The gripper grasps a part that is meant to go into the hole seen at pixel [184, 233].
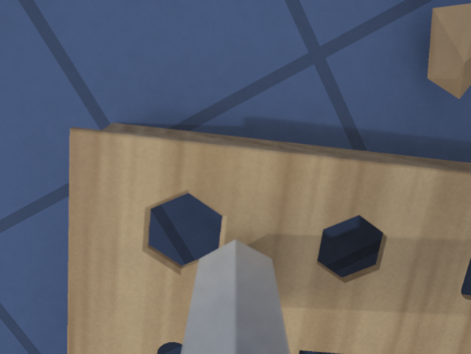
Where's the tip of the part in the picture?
[235, 278]
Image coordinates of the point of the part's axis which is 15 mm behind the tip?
[235, 317]
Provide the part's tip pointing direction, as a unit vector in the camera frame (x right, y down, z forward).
[0.00, -0.24, 0.97]
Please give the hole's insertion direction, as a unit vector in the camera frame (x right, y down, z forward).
[-0.03, -0.29, 0.96]
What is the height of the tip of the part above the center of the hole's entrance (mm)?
4.0
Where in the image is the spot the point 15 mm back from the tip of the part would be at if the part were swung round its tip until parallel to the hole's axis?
[238, 320]
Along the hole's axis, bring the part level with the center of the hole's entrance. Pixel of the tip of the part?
[234, 269]
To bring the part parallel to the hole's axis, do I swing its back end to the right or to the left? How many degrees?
2 degrees right
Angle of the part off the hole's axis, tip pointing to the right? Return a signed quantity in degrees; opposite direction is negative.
2
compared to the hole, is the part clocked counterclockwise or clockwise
counterclockwise
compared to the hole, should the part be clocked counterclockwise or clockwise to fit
clockwise
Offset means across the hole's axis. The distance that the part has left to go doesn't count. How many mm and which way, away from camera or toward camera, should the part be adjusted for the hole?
8.0 mm toward the camera.
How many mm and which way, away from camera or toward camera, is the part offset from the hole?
8.0 mm away from the camera.
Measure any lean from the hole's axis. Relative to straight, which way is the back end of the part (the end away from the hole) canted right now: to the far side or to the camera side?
Camera side
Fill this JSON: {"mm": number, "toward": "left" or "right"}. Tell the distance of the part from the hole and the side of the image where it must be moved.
{"mm": 11.5, "toward": "left"}
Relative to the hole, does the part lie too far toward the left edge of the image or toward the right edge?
It lies too far toward the right edge.
